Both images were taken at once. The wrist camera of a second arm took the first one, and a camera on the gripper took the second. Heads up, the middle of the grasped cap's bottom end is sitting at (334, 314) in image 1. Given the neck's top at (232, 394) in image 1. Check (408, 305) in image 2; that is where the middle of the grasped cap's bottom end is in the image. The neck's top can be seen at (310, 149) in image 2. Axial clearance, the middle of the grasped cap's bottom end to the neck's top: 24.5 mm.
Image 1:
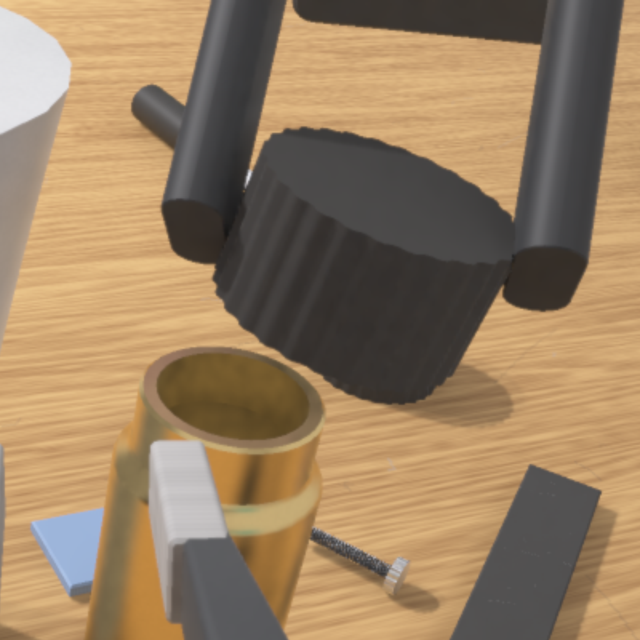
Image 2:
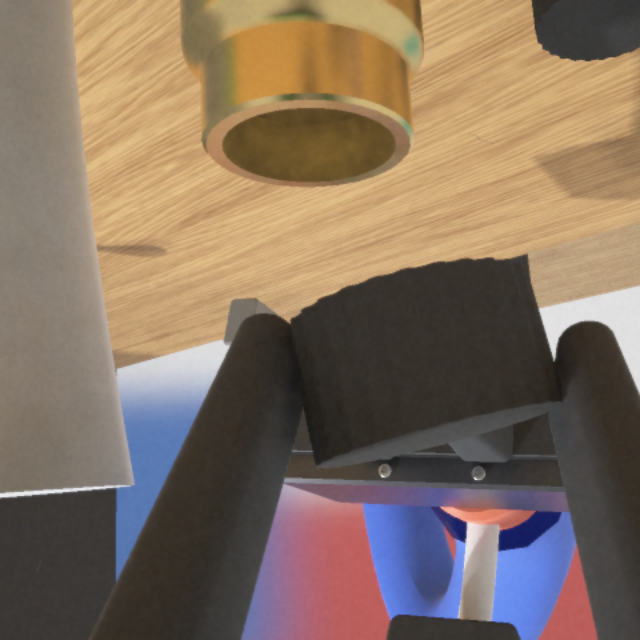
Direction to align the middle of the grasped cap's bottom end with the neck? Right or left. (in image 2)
Left

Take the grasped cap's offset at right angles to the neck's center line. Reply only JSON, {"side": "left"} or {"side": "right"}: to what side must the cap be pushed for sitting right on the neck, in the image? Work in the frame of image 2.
{"side": "left"}

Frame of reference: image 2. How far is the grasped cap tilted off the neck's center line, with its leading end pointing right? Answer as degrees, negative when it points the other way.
-9

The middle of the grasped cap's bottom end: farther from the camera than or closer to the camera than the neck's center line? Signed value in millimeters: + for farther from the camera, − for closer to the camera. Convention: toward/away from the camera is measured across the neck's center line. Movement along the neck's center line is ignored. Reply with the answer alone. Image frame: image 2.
7.6

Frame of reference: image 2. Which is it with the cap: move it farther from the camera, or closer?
Move it closer to the camera, 7.6 mm.

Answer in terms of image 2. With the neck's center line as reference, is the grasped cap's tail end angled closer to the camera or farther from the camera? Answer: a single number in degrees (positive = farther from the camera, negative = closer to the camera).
-3
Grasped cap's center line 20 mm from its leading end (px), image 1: (387, 201)
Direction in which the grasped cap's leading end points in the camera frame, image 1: [-0.26, 0.79, 0.56]
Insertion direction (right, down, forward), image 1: [-0.09, 0.82, 0.56]
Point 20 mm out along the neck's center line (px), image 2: (317, 271)
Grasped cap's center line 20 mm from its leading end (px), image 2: (439, 424)
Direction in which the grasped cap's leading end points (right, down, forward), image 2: [-0.25, -0.94, 0.23]
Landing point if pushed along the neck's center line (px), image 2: (398, 164)
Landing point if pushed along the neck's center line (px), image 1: (301, 440)

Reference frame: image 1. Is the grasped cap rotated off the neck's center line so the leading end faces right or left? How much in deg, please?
Left, 10 deg

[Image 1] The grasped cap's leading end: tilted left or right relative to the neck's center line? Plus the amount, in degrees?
Left, 10 deg
